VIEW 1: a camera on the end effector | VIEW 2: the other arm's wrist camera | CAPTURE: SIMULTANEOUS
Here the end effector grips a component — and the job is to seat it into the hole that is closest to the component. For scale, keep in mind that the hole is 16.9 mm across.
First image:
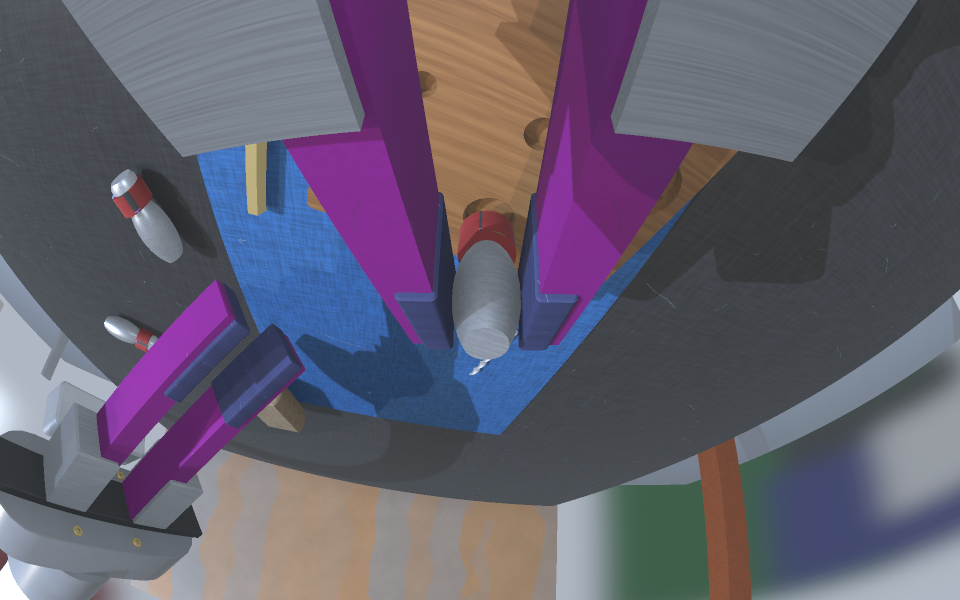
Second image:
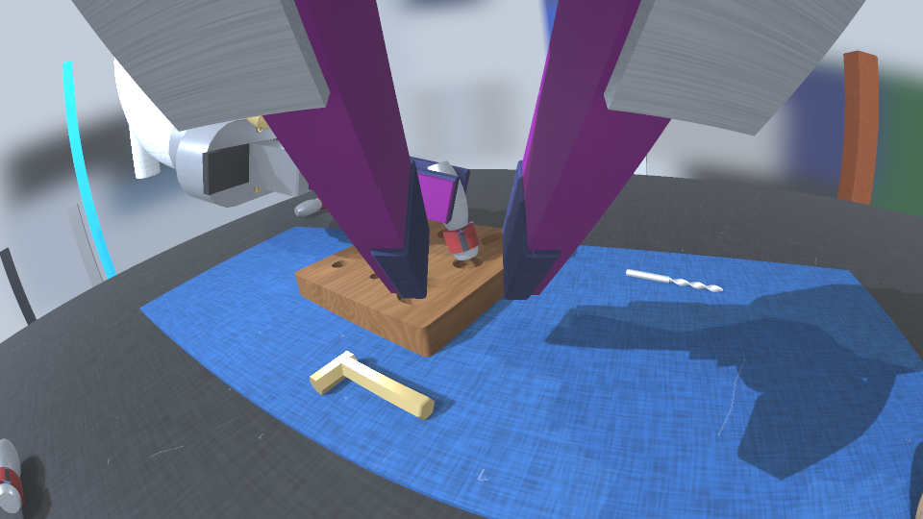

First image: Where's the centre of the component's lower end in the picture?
(487,225)
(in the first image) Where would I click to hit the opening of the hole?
(489,218)
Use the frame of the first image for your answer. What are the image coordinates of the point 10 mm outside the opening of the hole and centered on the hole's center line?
(487,238)
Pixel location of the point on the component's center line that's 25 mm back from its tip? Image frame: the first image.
(486,268)
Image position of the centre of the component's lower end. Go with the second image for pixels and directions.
(467,256)
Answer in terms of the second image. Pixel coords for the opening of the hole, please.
(468,261)
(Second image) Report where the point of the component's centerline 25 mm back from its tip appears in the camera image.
(454,215)
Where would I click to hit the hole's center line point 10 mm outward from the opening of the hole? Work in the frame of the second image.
(466,246)
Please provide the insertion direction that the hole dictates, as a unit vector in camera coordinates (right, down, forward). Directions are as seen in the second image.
[0.11, 0.92, 0.39]
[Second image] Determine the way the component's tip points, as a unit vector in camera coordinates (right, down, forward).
[0.30, 0.91, 0.29]
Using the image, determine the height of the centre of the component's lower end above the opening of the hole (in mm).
3.9
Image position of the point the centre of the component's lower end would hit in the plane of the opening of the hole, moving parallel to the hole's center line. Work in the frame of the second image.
(468,262)
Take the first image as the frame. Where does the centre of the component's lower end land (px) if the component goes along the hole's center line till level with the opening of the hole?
(487,218)
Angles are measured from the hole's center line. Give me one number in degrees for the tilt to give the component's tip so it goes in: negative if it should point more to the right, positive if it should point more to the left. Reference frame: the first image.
-2°
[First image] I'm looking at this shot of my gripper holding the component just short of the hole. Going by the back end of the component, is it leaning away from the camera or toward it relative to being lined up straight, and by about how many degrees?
Toward the camera, 12°
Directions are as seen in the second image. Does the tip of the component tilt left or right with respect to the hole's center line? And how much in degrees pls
11° right
